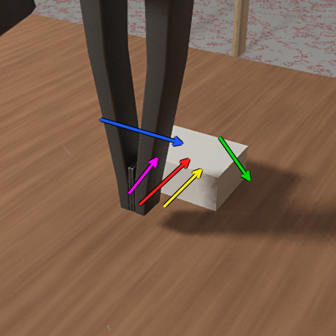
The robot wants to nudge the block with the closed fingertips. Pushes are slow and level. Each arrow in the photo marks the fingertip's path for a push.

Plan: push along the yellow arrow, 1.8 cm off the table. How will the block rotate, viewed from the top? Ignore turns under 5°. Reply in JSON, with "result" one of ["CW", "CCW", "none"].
{"result": "CCW"}
